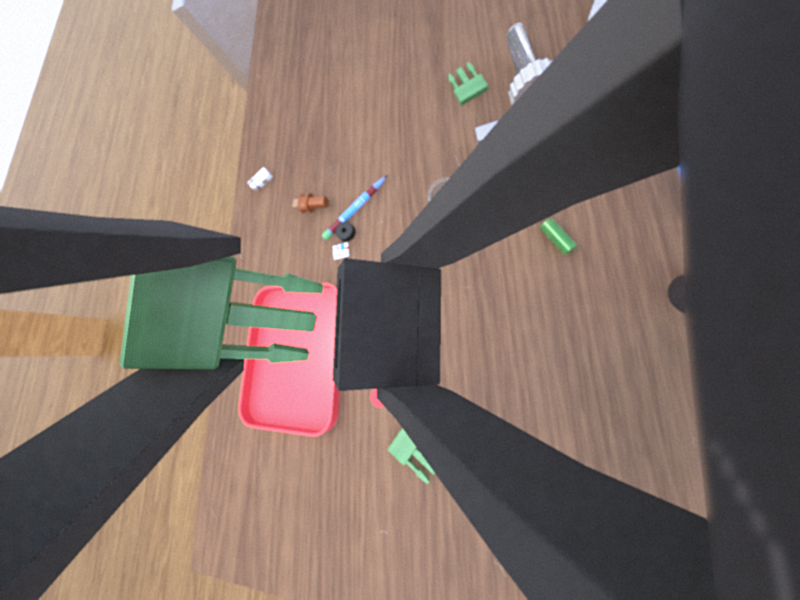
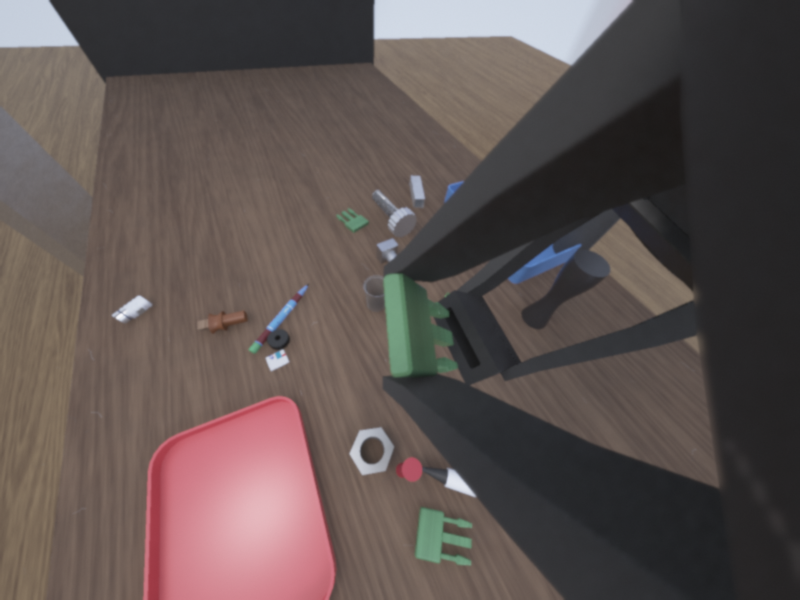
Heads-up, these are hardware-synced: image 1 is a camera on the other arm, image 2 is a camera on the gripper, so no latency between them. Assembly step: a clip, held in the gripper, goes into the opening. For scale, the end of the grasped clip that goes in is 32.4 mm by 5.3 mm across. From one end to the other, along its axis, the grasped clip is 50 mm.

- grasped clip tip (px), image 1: (314, 321)
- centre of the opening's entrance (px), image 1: (338, 322)
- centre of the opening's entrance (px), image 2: (460, 336)
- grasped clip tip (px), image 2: (447, 339)
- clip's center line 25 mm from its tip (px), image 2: (426, 331)
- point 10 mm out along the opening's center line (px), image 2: (450, 337)
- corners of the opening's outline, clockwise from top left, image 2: (441, 312), (450, 306), (481, 364), (470, 369)
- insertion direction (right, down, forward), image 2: [0.63, 0.08, 0.77]
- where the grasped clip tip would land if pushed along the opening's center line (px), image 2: (455, 338)
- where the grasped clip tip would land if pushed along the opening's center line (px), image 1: (337, 322)
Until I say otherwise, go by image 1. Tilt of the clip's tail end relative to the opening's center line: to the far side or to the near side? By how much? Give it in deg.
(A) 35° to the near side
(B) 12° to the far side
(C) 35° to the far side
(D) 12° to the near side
D
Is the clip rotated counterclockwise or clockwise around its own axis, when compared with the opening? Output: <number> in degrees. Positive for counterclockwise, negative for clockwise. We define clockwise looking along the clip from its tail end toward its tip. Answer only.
-16
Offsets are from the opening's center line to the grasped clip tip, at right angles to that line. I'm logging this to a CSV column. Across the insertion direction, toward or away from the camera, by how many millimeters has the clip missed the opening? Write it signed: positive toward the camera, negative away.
-2.8
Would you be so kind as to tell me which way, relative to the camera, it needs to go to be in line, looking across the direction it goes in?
Toward the camera
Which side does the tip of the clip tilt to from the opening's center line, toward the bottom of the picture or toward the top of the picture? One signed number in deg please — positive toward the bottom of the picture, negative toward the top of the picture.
4
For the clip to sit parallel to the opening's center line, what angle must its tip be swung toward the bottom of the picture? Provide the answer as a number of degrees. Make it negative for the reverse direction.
-4
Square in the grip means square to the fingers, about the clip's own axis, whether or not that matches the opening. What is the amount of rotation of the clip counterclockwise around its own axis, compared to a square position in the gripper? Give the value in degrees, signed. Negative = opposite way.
12
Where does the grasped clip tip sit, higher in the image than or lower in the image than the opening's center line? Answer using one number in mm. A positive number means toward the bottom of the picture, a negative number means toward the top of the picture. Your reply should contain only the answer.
-0.2
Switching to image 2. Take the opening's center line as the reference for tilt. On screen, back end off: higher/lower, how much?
Higher, 9°
